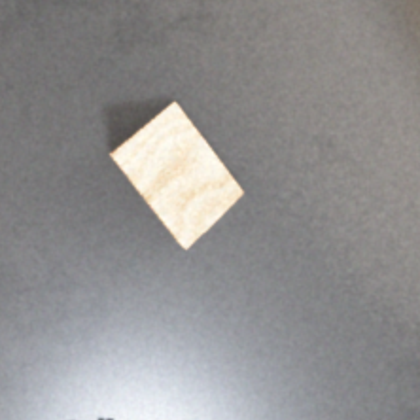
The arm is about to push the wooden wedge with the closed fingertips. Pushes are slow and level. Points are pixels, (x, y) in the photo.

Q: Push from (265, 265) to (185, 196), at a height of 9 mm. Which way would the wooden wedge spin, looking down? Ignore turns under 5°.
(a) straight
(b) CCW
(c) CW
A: a
